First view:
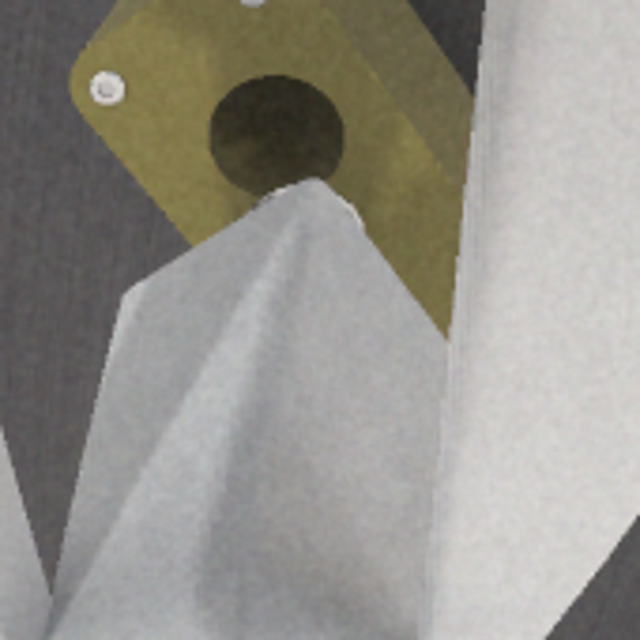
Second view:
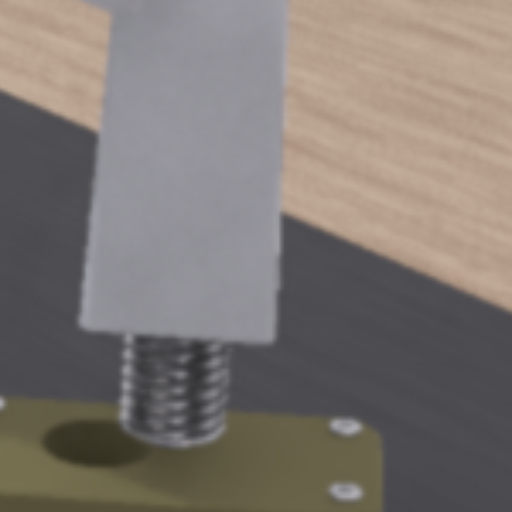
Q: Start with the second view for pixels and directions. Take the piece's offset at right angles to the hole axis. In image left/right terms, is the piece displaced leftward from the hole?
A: No
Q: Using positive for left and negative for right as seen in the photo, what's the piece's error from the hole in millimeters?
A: -11 mm
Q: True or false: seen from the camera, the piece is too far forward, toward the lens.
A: True
